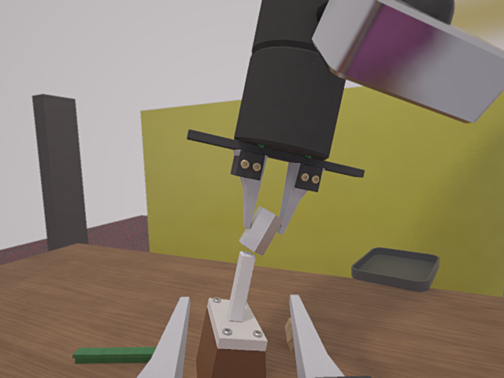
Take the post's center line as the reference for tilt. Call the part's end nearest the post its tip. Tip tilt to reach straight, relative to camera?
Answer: 6° away from the camera.
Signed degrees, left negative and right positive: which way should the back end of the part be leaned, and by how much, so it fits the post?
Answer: -18°
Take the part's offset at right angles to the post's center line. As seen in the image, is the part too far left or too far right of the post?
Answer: Too far right
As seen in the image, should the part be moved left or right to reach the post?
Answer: Left
